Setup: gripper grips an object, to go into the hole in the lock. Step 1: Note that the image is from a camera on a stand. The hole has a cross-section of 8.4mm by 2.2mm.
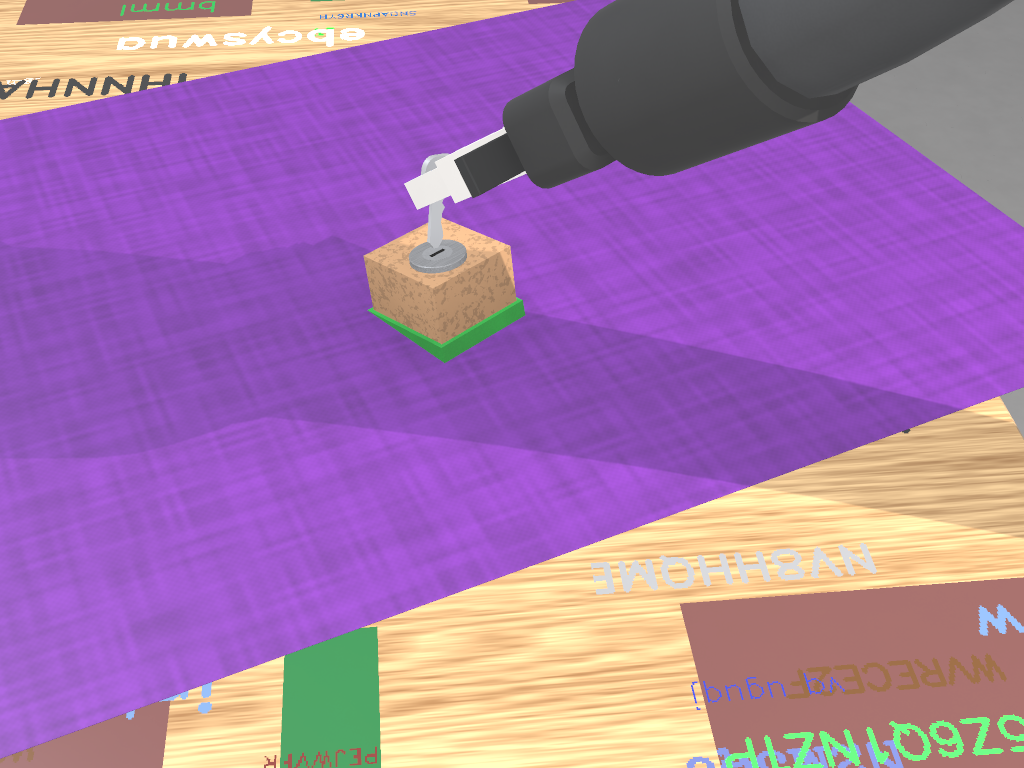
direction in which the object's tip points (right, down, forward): [-0.08, 0.91, 0.41]
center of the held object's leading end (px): x=434, y=247
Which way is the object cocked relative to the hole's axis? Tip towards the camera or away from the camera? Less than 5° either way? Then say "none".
towards
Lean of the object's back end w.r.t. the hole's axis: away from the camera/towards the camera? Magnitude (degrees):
9° away
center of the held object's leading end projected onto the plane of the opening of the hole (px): x=435, y=254
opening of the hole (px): x=437, y=252
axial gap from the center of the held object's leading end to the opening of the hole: 3.5 mm
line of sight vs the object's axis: 72°
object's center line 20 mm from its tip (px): x=437, y=205
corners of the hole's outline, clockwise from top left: x=428, y=255, x=442, y=248, x=445, y=250, x=432, y=257
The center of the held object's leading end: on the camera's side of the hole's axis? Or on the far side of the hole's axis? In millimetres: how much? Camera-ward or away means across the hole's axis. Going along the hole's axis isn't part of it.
0.9 mm to the camera's side
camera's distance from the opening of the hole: 61.0 cm
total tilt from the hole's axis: 15°
